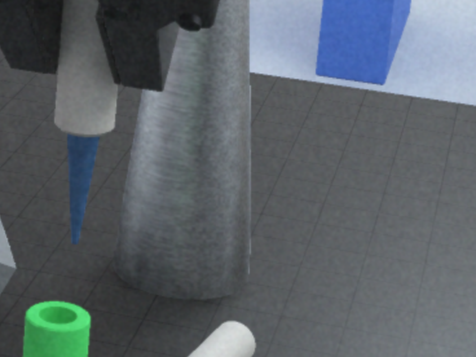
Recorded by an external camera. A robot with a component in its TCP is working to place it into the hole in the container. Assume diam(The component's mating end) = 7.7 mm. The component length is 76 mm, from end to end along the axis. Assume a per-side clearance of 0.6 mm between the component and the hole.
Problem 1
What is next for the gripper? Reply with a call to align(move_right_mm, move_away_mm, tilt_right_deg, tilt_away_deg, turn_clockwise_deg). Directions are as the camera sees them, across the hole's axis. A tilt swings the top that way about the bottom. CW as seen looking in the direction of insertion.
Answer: align(-2.7, 3.0, -1, 1, 0)
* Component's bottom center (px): [74, 242]
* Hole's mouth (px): [58, 315]
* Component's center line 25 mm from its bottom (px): [83, 139]
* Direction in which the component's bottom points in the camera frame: [-0.07, 0.97, 0.25]
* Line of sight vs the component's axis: 66 degrees
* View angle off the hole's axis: 64 degrees
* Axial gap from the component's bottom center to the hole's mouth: 19.5 mm
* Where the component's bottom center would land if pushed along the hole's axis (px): [69, 321]
